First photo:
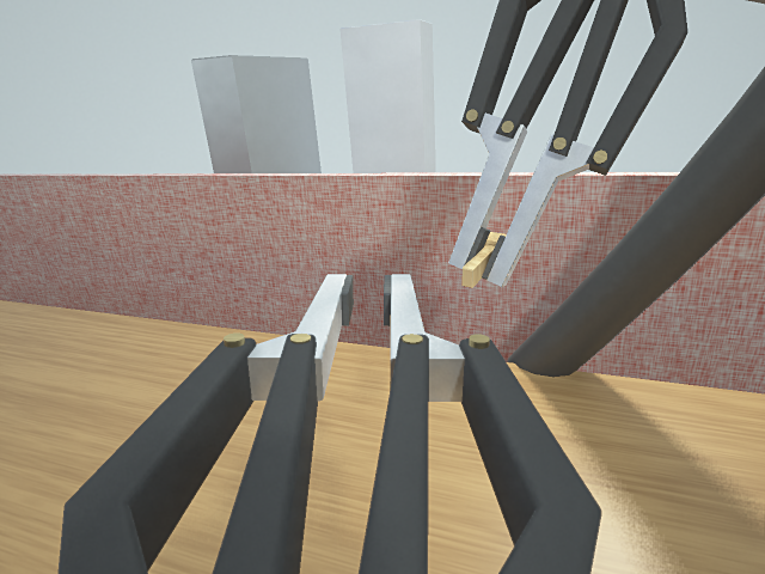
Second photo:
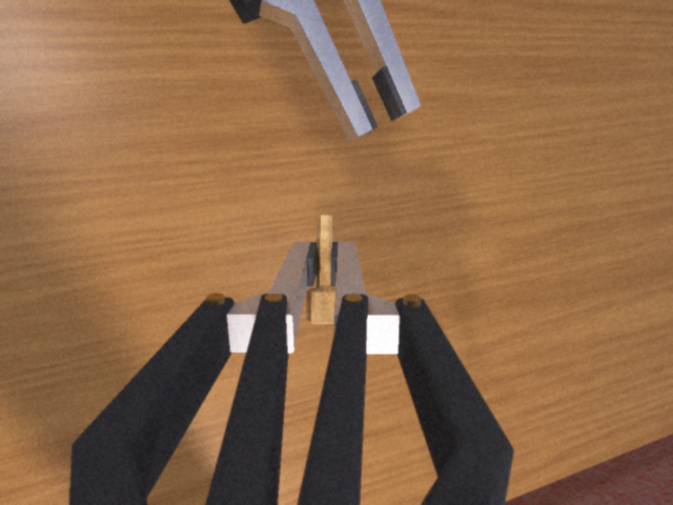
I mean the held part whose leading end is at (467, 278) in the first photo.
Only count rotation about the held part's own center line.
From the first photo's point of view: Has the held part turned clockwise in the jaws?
No
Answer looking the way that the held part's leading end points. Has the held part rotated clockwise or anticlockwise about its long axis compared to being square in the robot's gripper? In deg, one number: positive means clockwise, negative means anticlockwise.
+14.3
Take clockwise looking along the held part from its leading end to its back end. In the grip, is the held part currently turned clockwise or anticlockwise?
Anticlockwise
